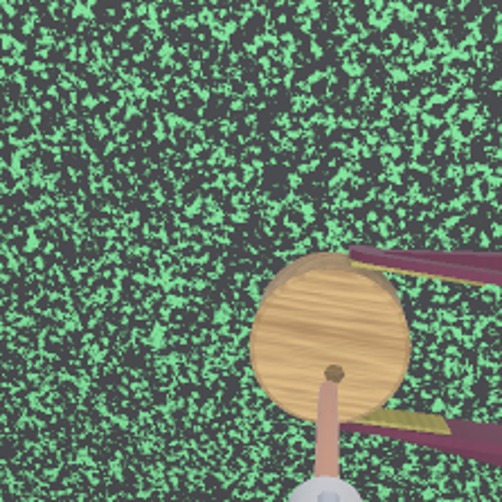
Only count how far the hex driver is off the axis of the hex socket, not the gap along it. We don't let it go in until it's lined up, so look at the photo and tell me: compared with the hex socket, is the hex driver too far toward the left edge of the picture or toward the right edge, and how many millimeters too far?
Toward the left edge, 1 mm

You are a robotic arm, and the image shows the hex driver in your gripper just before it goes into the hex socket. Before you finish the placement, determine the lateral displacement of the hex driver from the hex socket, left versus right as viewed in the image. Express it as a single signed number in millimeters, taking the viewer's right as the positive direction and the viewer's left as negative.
-1 mm

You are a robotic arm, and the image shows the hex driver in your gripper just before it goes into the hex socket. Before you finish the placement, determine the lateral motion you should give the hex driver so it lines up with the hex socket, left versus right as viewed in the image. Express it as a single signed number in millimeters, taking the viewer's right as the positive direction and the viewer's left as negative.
+1 mm
